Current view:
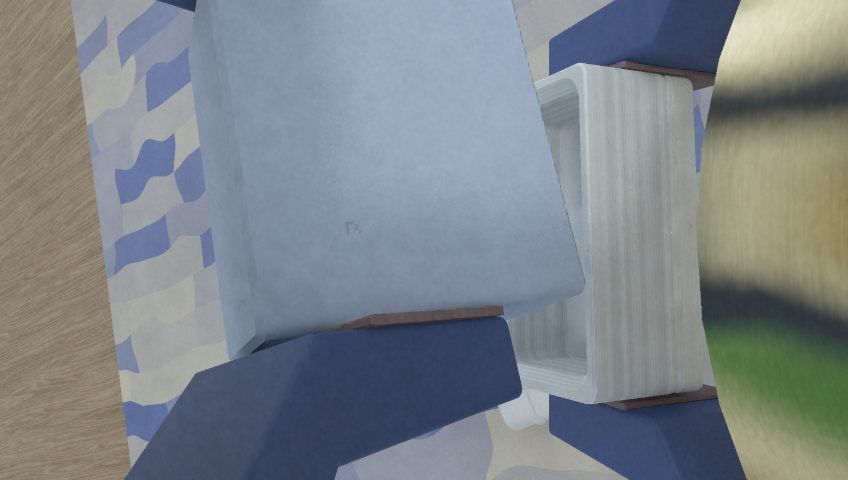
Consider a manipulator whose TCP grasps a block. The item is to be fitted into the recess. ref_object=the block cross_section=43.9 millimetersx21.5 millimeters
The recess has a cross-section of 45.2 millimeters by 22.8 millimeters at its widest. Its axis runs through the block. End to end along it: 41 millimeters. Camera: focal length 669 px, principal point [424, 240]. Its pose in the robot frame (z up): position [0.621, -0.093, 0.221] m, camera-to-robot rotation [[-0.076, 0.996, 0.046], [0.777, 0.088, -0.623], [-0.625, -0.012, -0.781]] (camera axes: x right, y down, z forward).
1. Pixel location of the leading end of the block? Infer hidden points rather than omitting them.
[507, 159]
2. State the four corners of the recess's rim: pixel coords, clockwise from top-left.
[494, 119], [570, 88], [579, 379], [500, 362]
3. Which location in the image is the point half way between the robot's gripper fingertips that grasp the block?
[399, 166]
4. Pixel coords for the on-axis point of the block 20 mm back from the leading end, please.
[379, 164]
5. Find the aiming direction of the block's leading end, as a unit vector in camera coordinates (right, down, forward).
[0.90, -0.09, 0.43]
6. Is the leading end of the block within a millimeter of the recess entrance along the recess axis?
no
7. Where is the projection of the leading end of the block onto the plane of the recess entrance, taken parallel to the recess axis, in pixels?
[581, 163]
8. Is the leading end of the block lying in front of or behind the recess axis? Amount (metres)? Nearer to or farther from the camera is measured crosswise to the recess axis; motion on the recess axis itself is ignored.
0.012 m in front
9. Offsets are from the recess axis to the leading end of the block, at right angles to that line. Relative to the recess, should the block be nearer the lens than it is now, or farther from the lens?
Farther
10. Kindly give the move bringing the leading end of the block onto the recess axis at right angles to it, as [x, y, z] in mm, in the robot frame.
[11.9, -10.6, -5.8]
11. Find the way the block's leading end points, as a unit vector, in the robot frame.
[-0.13, 0.42, -0.90]
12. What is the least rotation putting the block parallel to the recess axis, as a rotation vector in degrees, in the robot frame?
[1, -4, -2]
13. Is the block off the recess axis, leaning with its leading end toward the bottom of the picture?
no
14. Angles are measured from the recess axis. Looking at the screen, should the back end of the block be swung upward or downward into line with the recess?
upward
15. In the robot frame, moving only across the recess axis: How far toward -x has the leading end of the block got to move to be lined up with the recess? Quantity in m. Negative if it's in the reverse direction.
-0.012
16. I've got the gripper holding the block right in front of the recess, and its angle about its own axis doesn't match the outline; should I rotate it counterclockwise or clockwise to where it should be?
Rotate it 14° clockwise.
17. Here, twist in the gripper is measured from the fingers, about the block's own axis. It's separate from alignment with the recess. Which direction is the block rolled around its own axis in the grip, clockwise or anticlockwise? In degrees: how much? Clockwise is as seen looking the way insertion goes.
0 degrees
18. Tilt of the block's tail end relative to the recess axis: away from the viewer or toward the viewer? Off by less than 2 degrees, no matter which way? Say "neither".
neither
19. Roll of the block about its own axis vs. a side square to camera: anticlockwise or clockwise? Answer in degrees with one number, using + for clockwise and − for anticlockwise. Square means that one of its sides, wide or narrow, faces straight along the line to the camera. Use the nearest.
-22
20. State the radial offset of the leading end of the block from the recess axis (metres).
0.017
